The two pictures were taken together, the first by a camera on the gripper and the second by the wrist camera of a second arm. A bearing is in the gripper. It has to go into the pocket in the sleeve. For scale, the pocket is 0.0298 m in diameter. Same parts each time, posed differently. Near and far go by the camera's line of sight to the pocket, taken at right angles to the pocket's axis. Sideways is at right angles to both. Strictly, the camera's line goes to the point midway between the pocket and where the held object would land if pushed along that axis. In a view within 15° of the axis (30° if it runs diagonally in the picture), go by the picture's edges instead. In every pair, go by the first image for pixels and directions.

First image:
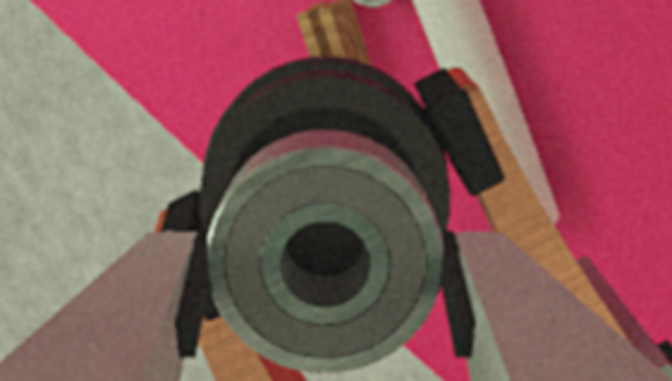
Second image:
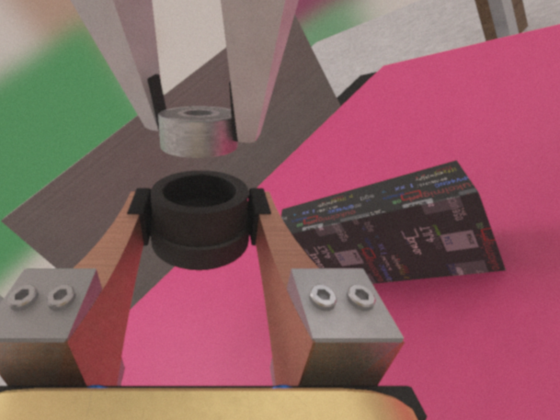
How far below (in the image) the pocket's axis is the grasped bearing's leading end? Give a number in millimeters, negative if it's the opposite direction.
0

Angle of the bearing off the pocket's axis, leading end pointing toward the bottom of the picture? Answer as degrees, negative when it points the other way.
0

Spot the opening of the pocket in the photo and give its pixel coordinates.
[325, 204]

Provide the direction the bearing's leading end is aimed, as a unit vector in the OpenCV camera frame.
[-0.01, -0.18, 0.98]

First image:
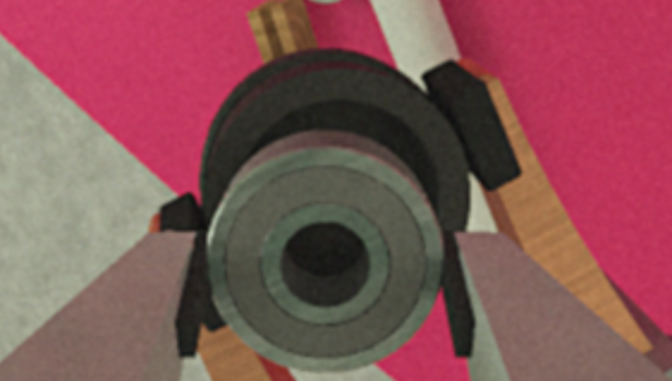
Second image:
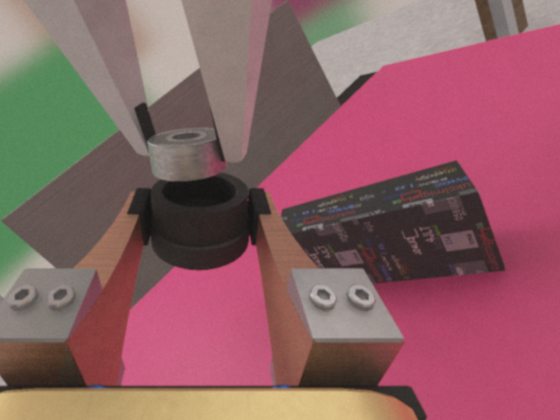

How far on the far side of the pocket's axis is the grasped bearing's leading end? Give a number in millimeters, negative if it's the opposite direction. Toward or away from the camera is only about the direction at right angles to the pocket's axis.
1

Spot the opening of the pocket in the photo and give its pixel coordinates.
[340, 203]

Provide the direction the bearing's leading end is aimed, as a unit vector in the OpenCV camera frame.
[-0.01, -0.18, 0.98]
